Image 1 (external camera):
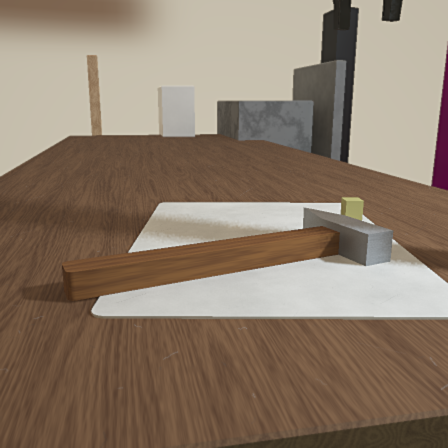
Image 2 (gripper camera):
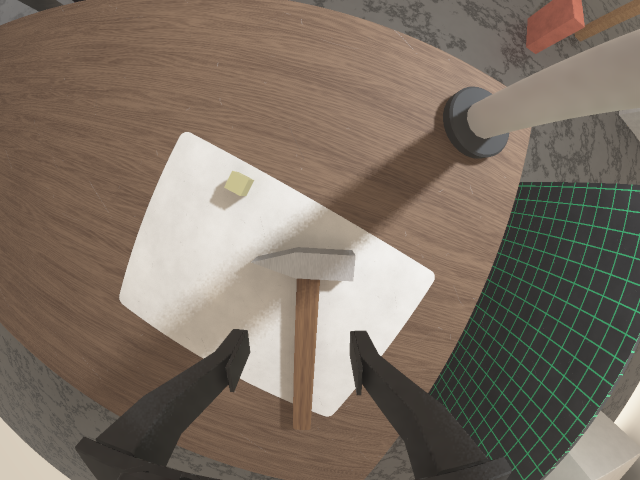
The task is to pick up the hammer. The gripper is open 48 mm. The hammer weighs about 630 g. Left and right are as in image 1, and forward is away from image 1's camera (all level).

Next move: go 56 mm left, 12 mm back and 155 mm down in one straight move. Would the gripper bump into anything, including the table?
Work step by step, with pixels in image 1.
Path of the gripper's tip: (364, 25) to (294, 204)
Height above the table: 200 mm to 45 mm
Nothing is in the way.
Answer: No
